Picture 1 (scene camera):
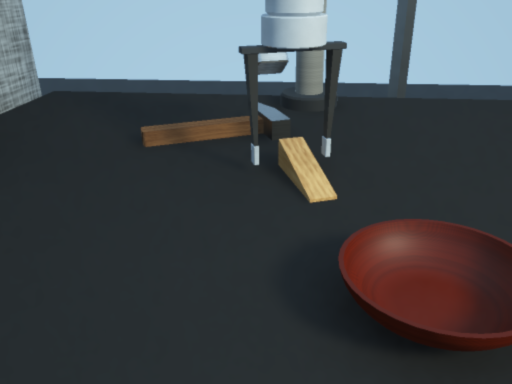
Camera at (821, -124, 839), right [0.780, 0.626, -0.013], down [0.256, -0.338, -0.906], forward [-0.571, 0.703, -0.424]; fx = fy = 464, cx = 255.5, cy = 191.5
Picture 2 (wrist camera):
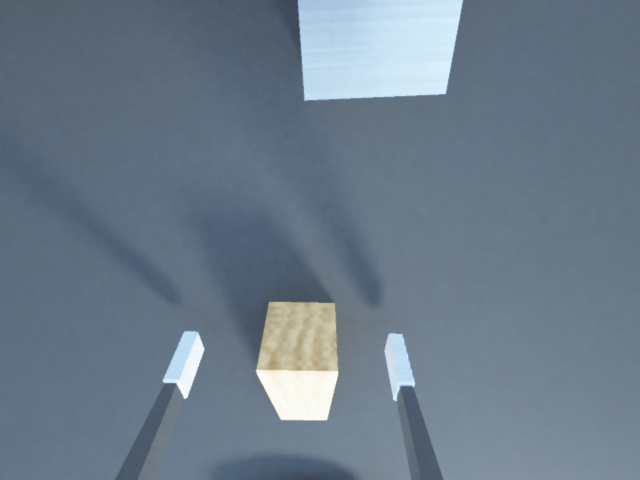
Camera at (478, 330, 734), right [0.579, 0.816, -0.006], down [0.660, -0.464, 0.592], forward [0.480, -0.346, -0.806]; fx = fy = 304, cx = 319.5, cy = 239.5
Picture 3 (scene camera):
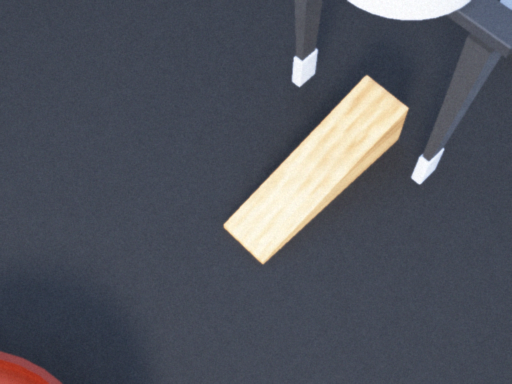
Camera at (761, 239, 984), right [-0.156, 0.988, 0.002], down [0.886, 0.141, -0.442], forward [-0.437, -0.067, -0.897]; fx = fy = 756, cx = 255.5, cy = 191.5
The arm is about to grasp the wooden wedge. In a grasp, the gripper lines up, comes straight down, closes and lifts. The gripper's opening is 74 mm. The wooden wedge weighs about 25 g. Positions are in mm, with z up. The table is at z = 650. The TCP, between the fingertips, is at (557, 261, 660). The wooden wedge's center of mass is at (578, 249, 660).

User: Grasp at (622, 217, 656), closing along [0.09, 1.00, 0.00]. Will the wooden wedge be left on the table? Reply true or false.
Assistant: true
